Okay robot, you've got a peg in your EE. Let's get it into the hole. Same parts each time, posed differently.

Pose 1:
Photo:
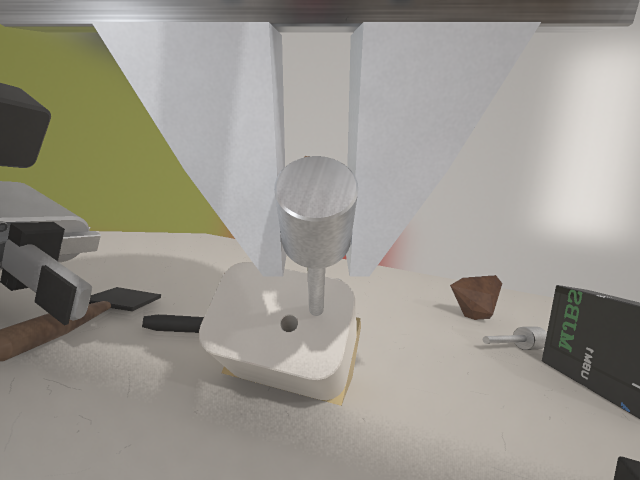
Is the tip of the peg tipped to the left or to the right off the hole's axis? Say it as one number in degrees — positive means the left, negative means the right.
5
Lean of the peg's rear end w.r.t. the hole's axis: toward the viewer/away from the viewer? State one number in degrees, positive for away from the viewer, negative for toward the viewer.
-3
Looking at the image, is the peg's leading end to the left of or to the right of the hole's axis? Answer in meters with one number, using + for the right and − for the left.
0.0107
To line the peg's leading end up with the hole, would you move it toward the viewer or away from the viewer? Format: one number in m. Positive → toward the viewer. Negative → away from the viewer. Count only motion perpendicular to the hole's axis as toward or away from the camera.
0.0008
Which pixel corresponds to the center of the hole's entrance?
(289, 323)
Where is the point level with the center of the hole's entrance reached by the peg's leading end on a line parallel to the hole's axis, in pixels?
(316, 310)
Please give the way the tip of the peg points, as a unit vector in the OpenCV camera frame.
[0.00, 0.53, 0.85]
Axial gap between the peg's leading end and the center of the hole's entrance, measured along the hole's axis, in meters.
0.0015 m

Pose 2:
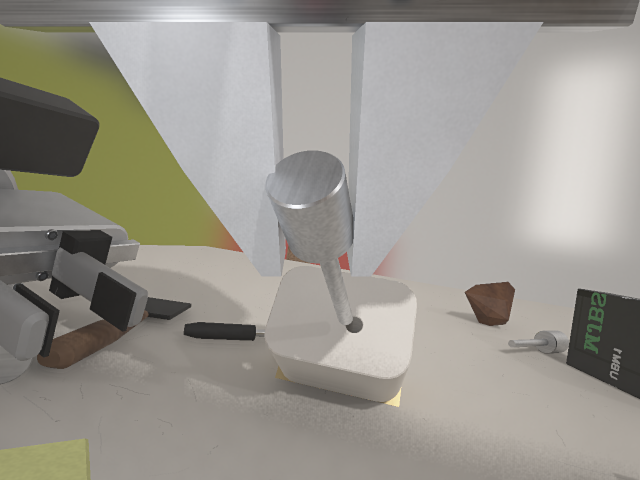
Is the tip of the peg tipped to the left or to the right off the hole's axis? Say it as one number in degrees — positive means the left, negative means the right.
-6
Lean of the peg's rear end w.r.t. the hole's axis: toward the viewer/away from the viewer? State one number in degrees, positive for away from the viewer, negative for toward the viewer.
3
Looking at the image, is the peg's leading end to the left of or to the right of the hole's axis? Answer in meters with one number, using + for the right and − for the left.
-0.0029
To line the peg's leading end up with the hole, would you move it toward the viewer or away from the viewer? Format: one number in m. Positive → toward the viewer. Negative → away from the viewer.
-0.0001
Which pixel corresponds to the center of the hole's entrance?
(354, 324)
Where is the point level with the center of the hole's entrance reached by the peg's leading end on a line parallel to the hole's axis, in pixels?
(345, 324)
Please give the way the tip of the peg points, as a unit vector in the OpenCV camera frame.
[0.19, 0.60, 0.78]
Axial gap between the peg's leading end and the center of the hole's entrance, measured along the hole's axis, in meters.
0.0062 m

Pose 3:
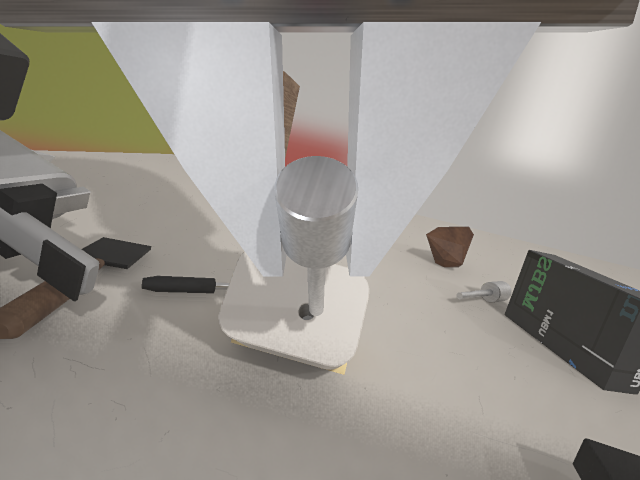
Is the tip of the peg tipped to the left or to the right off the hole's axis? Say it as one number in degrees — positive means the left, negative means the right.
0
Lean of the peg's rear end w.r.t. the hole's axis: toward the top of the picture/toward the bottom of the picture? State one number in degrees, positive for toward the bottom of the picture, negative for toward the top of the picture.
-11
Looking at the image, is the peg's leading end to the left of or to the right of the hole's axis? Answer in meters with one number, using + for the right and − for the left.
0.0034
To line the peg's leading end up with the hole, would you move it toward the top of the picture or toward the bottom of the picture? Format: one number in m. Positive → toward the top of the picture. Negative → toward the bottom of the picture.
0.0003
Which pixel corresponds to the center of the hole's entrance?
(306, 311)
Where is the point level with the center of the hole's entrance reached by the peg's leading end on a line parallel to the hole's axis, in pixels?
(316, 312)
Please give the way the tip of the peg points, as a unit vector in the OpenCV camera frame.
[0.00, 0.53, 0.85]
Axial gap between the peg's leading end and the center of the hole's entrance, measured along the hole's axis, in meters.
Can't tell exactly when looking along the axis: roughly 0.0000 to 0.0140 m. A look from the side would help.

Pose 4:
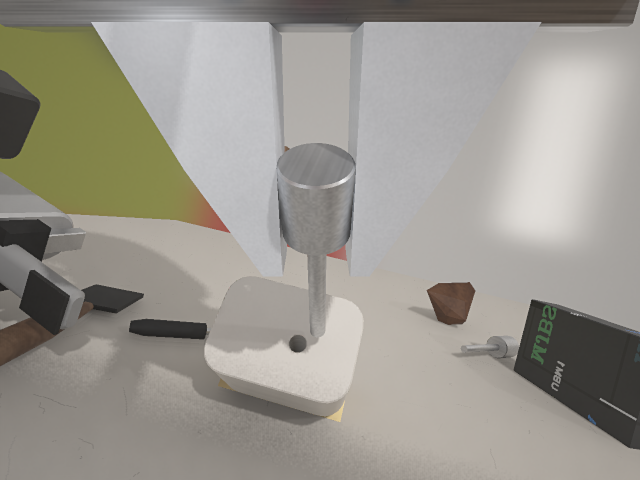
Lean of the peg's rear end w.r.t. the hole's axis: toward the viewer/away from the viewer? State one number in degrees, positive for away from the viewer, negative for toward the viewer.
14
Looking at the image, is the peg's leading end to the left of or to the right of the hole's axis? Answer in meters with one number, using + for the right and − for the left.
0.0071
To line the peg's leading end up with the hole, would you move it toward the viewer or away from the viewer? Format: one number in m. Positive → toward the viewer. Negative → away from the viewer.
0.0022
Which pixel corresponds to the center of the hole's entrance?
(297, 343)
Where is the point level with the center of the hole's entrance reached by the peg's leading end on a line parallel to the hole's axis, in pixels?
(317, 335)
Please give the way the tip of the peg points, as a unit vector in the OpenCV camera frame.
[0.01, 0.71, 0.71]
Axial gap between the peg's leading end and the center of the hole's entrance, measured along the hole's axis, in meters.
0.0058 m

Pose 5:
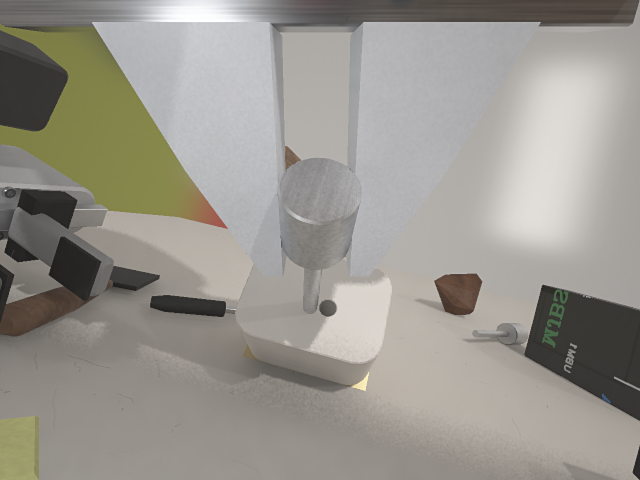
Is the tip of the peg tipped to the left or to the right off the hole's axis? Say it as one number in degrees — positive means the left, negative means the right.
2
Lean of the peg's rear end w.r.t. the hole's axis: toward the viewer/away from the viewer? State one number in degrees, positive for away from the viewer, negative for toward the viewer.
-1
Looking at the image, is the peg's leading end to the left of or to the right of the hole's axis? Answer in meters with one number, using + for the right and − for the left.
-0.0063
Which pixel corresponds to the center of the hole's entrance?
(327, 307)
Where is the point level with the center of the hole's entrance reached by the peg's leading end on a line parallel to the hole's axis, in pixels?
(310, 307)
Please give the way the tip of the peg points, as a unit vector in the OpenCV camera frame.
[-0.04, 0.51, 0.86]
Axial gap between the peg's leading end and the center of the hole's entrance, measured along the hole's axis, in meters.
0.0002 m

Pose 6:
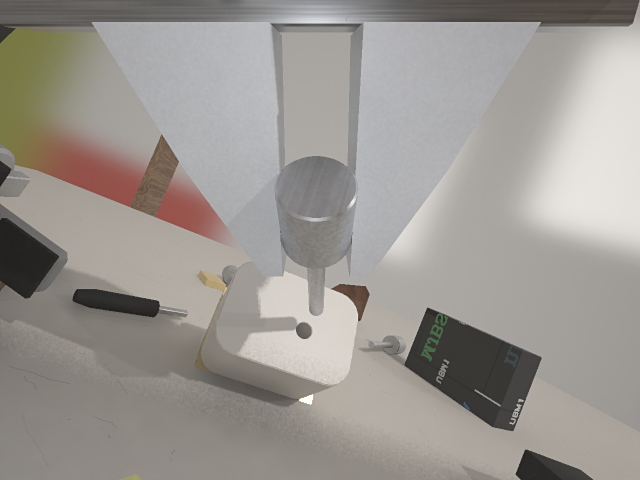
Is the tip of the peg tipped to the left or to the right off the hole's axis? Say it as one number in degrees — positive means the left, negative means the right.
-22
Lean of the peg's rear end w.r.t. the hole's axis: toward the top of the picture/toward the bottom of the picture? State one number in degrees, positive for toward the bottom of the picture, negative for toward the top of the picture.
-2
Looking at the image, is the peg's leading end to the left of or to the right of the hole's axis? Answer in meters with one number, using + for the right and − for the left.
-0.0002
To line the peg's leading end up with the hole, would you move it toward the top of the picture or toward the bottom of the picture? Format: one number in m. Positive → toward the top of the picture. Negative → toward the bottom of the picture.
-0.0041
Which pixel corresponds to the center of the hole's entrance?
(304, 330)
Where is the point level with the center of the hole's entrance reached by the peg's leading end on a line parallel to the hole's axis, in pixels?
(303, 319)
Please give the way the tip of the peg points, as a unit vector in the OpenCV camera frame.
[0.00, 0.53, 0.85]
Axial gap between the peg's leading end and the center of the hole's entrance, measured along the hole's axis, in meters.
0.0126 m

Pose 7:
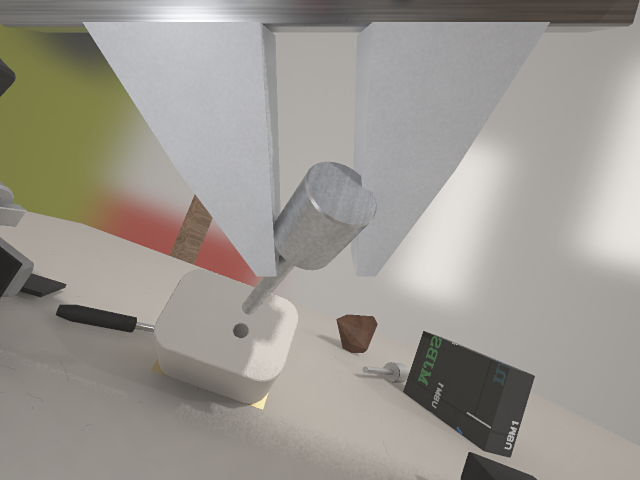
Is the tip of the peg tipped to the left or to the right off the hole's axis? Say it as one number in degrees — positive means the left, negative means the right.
10
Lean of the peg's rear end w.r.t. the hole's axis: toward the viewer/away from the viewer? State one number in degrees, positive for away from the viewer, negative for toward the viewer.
-1
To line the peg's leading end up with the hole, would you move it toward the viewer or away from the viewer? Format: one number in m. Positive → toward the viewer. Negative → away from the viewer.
-0.0027
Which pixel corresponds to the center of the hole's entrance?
(241, 330)
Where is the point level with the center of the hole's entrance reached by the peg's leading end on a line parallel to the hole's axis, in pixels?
(240, 336)
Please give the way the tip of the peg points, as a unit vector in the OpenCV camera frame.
[-0.43, 0.50, 0.76]
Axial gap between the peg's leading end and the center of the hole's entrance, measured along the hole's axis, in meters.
0.0269 m

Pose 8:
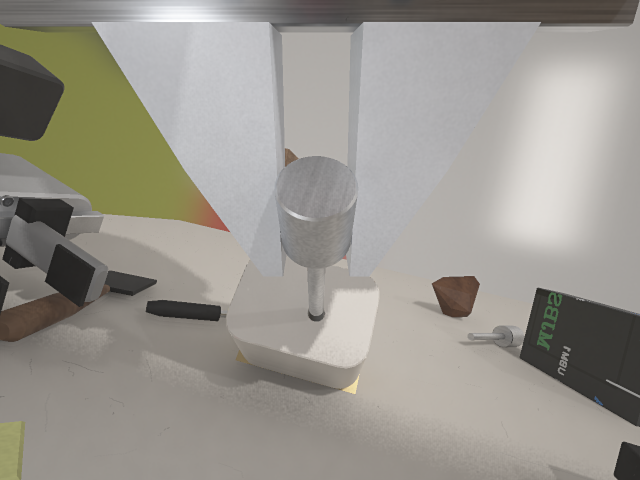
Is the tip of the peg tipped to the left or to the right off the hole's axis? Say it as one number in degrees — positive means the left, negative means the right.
0
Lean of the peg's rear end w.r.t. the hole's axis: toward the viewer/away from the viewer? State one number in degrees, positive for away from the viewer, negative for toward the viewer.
0
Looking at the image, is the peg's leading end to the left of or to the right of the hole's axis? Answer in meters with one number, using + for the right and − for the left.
0.0000
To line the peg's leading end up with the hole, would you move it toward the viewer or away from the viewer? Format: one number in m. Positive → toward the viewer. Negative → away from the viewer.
0.0000
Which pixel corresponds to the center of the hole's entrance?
(316, 312)
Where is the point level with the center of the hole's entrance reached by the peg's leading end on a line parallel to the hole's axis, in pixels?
(316, 312)
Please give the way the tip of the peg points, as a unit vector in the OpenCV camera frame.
[0.00, 0.53, 0.85]
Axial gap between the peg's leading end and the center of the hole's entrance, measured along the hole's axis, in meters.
0.0039 m
